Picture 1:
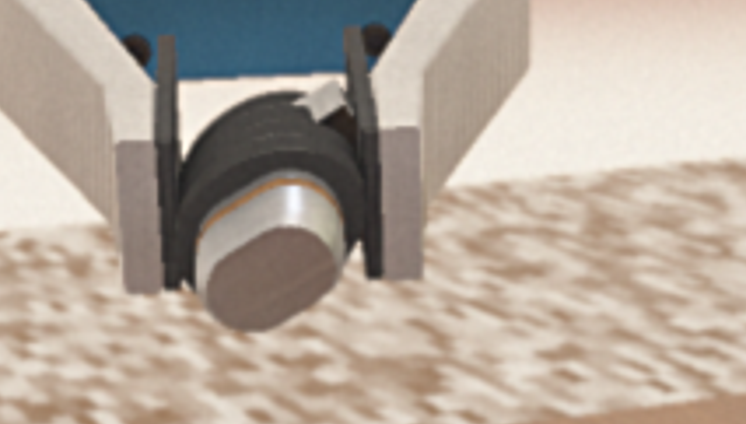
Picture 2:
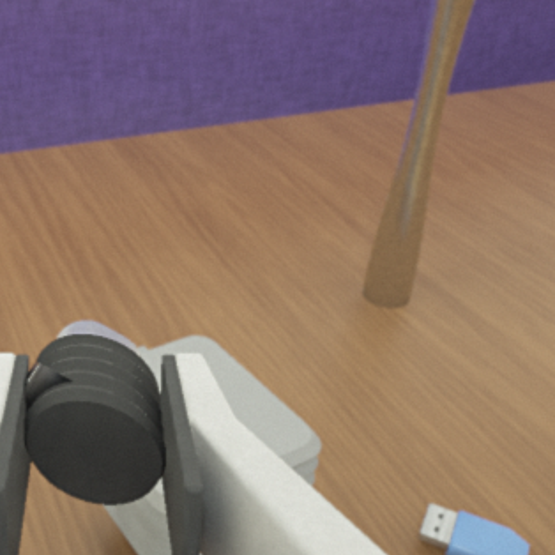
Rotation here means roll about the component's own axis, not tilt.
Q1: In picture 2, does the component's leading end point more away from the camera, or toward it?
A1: away
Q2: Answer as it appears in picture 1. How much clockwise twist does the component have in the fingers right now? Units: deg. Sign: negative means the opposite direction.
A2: -31
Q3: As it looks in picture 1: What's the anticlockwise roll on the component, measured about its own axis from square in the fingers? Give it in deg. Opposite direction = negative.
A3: +31
